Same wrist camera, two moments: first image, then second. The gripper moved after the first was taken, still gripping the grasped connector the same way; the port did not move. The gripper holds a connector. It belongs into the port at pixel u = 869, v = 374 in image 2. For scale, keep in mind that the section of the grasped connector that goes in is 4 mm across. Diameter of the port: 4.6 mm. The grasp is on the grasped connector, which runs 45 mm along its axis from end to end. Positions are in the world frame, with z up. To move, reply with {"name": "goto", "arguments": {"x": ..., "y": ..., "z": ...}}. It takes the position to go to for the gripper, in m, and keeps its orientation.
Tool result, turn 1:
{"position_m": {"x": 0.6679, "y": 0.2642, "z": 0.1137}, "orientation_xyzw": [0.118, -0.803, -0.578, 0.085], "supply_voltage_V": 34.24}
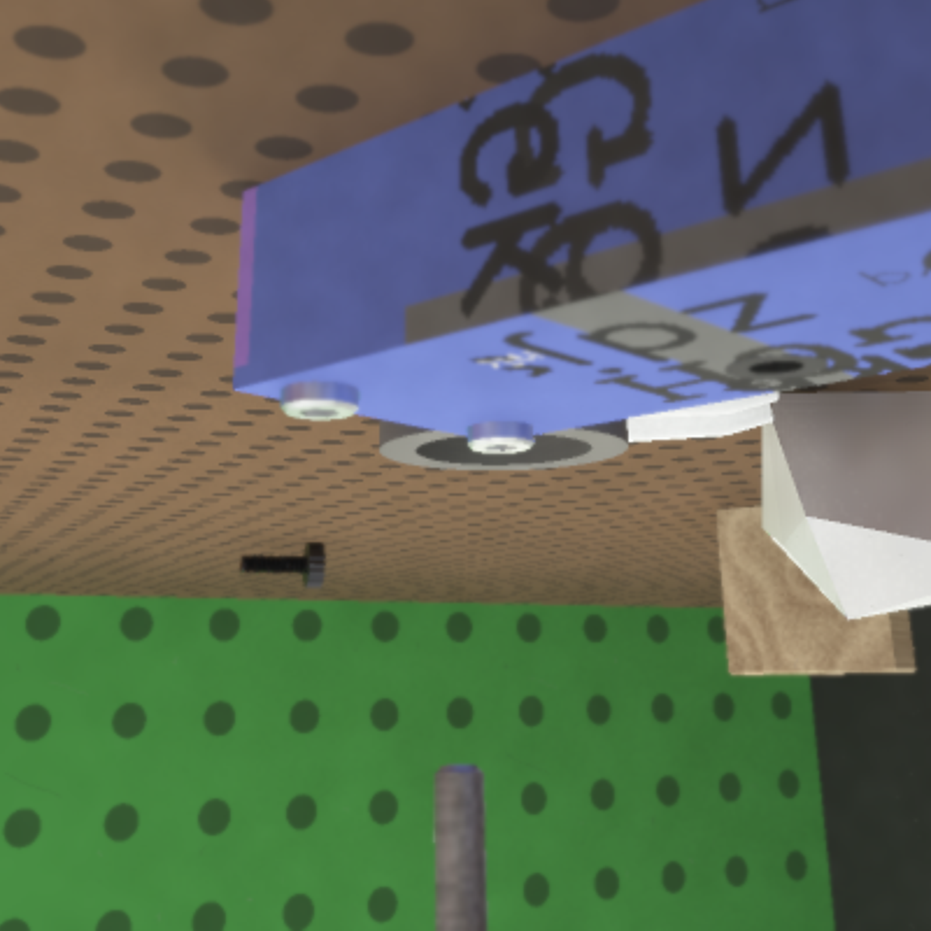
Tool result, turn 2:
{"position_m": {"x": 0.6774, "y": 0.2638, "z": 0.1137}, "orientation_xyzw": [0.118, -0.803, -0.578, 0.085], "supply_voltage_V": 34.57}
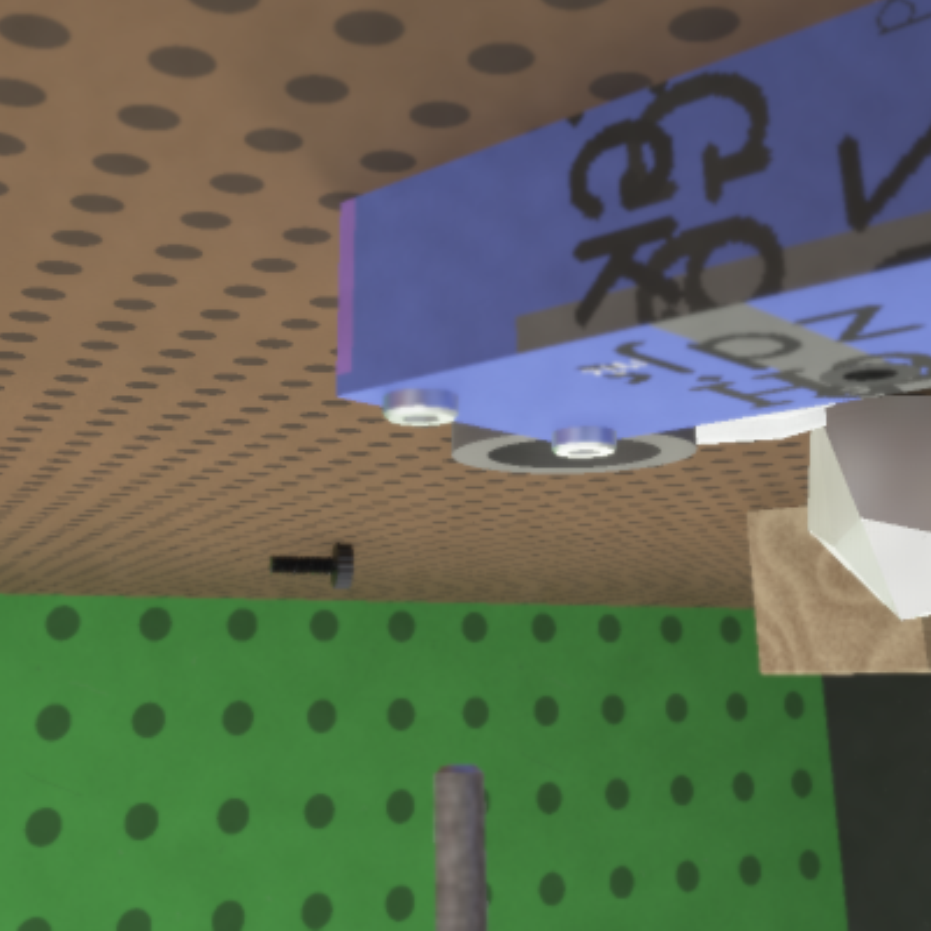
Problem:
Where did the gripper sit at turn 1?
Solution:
{"x": 0.6679, "y": 0.2642, "z": 0.1137}
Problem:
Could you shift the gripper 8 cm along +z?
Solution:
{"name": "goto", "arguments": {"x": 0.6774, "y": 0.2638, "z": 0.1937}}
